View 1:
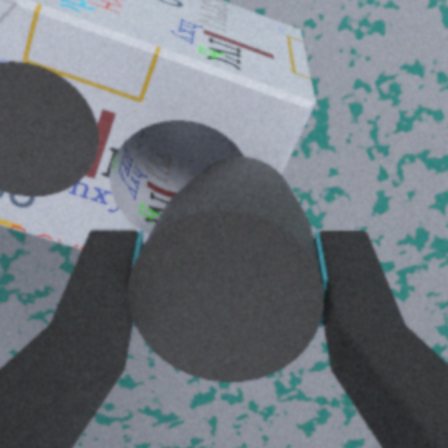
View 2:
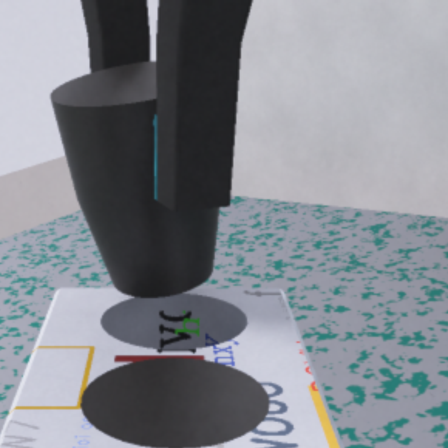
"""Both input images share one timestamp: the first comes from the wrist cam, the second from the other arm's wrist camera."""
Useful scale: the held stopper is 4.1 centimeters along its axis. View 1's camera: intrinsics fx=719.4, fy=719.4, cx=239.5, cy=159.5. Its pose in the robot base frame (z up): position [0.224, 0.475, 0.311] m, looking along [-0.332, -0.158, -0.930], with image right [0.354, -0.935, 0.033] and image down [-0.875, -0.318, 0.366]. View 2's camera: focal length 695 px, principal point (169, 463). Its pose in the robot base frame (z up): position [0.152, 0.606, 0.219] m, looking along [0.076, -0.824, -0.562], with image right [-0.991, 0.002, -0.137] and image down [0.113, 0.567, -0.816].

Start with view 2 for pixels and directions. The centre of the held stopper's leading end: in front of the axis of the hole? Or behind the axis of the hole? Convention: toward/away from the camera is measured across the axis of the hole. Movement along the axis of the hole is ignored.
behind

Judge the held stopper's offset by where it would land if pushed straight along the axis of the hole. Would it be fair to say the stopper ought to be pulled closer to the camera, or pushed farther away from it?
pulled

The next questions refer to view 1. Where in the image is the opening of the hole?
(180, 183)

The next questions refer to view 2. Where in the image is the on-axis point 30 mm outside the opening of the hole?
(174, 176)

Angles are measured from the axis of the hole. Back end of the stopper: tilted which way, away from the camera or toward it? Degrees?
Toward the camera, 6.7°

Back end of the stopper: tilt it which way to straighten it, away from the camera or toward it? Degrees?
Away from the camera, 6.7°

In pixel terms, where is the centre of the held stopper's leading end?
(162, 273)

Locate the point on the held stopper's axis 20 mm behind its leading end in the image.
(149, 187)

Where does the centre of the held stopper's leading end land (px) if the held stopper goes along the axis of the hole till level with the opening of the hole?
(162, 296)

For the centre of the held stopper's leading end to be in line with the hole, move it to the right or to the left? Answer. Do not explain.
right

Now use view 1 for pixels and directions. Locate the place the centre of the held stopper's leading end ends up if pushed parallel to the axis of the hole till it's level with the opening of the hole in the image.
(240, 193)

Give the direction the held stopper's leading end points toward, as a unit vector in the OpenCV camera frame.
[0.07, -0.33, 0.94]

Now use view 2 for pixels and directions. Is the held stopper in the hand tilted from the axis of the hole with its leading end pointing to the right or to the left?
right

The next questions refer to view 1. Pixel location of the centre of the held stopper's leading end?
(240, 206)

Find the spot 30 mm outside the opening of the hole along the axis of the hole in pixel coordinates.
(168, 263)

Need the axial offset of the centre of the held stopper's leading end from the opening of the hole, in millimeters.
5.7

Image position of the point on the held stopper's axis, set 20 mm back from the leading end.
(234, 246)

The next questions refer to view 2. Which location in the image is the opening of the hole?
(174, 319)

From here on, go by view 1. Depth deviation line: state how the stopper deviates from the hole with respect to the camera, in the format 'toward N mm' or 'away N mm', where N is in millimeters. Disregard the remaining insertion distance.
away 1.3 mm

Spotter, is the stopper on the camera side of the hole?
No
